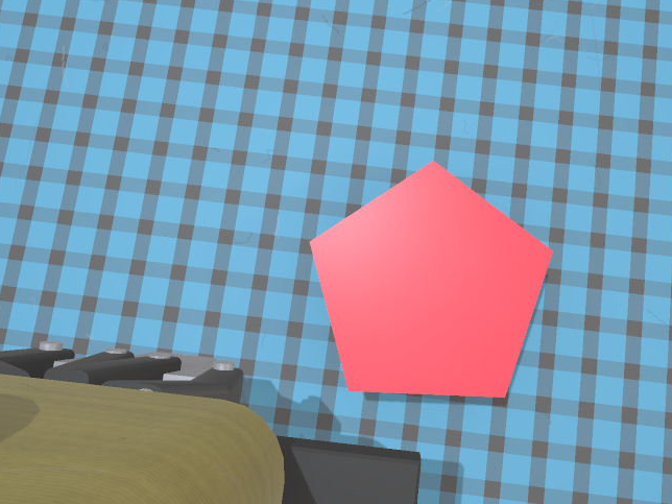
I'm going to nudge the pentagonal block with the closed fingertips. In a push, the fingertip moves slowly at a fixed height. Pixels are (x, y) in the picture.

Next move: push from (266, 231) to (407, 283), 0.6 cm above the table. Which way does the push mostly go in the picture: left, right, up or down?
right

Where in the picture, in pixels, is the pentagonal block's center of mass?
(427, 287)

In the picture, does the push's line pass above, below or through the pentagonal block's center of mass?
Through it

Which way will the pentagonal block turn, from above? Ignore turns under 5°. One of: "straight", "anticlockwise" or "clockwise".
straight
